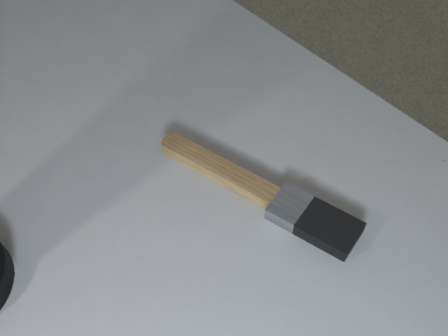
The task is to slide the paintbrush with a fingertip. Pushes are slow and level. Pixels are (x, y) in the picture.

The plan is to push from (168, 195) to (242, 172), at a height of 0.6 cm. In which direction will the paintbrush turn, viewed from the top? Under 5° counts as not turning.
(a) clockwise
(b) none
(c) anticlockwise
a
